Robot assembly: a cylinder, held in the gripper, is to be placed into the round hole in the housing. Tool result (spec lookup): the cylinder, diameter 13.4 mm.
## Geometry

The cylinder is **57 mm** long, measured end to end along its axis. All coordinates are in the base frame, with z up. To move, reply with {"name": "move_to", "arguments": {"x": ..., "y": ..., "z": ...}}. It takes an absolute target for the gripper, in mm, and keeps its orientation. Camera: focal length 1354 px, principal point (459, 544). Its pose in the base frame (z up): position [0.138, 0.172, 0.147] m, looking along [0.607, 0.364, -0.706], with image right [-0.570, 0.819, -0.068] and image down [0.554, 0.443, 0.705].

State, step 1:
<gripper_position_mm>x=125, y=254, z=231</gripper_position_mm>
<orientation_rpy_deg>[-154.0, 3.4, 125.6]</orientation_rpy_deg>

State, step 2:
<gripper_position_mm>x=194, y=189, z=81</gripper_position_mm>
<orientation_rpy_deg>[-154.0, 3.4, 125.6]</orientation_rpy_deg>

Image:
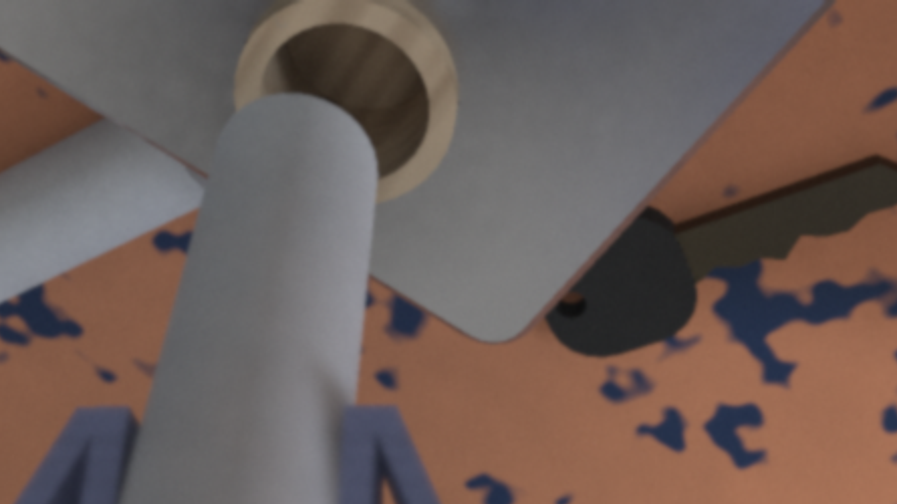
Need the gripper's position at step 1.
x=125, y=254, z=231
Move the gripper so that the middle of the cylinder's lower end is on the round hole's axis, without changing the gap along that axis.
{"name": "move_to", "arguments": {"x": 193, "y": 191, "z": 81}}
